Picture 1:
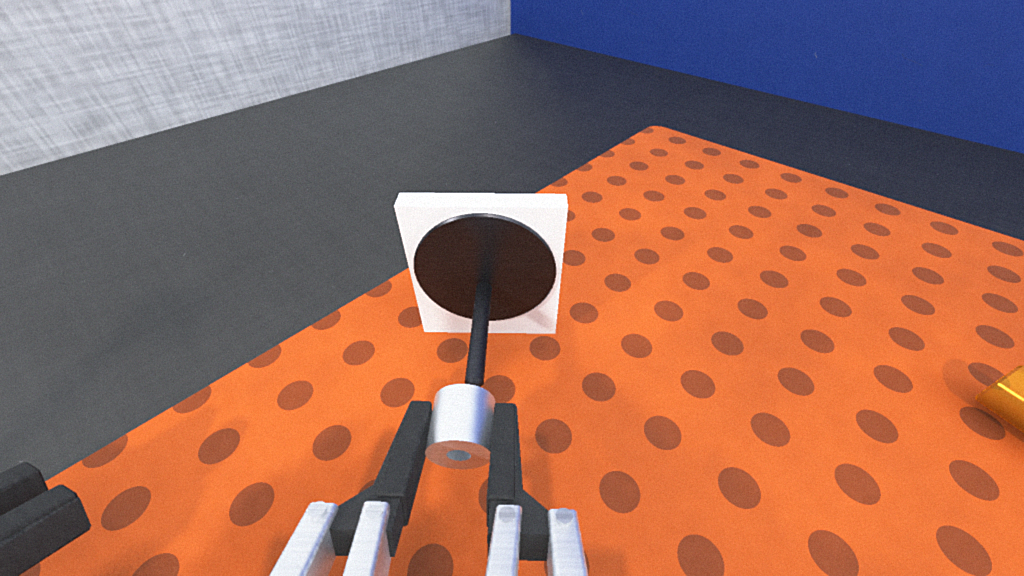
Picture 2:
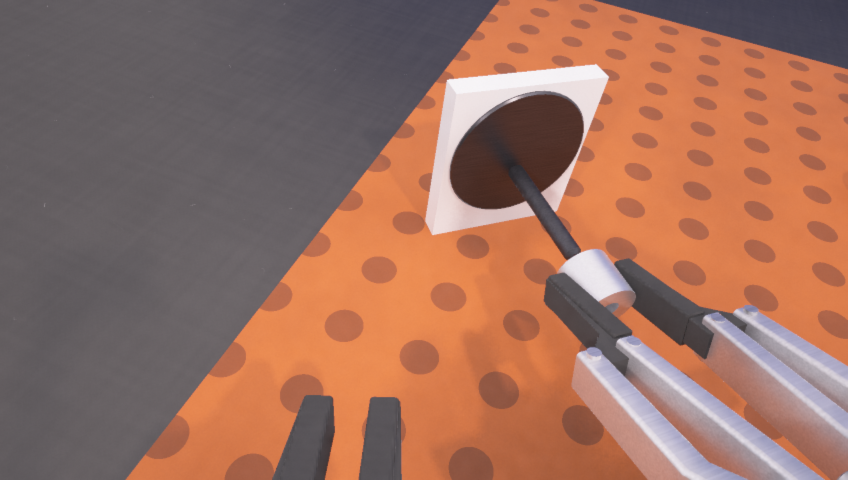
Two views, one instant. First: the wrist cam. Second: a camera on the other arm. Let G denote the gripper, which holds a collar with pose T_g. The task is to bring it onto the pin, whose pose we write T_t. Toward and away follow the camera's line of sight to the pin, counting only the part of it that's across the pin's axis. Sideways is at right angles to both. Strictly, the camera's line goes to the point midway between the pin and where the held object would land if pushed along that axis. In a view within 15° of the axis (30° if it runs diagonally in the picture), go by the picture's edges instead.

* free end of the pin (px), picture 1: [473, 386]
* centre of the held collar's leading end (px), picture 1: [465, 400]
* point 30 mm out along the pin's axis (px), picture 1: [465, 461]
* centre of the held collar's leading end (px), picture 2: [580, 268]
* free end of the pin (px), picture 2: [574, 256]
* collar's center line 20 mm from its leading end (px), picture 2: [606, 306]
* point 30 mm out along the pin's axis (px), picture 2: [614, 313]
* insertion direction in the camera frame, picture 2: [-0.34, -0.71, 0.61]
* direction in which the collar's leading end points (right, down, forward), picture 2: [-0.34, -0.71, 0.61]
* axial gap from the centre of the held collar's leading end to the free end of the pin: 7.3 mm
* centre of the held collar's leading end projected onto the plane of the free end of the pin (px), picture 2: [571, 255]
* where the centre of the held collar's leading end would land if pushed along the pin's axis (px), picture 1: [467, 383]

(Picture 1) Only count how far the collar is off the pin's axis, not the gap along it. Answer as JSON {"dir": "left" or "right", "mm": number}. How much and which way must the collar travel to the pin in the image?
{"dir": "right", "mm": 2.7}

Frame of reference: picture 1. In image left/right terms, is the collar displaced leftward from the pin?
Yes

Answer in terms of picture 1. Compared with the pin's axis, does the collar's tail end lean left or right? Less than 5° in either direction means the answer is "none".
none

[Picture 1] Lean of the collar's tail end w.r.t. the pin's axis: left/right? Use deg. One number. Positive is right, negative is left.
0
